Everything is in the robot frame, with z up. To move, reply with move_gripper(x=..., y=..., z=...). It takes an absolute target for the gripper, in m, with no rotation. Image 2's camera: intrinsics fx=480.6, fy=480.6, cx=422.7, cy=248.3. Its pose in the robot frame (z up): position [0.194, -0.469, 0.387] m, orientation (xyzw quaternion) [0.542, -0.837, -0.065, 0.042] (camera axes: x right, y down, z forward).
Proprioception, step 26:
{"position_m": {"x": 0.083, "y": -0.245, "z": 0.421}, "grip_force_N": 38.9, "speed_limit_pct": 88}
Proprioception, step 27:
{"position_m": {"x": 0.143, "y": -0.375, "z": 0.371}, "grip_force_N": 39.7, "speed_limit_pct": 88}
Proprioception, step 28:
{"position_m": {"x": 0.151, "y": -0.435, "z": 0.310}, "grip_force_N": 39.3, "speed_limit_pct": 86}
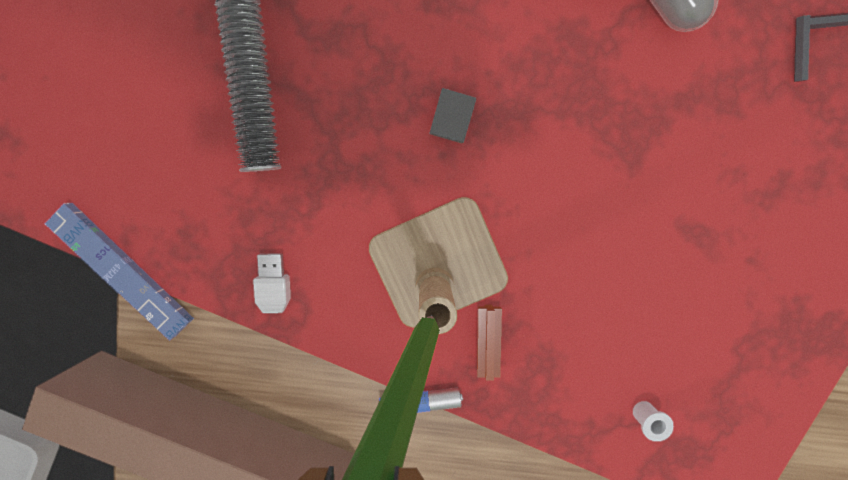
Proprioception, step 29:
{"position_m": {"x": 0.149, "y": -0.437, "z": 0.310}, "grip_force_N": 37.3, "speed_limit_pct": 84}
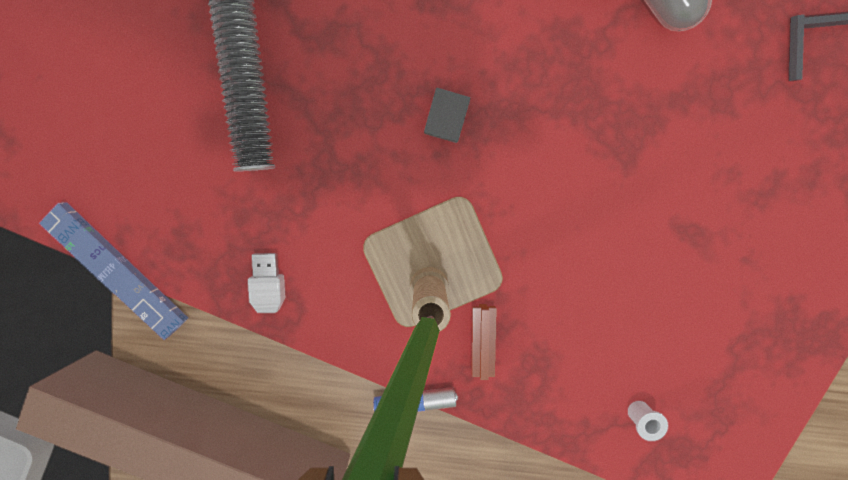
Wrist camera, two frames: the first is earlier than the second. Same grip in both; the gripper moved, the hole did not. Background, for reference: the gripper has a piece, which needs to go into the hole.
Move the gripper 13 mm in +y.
move_gripper(x=0.149, y=-0.424, z=0.310)
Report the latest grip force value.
37.3 N
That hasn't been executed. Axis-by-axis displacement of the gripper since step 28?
{"x": -0.002, "y": -0.002, "z": 0.000}
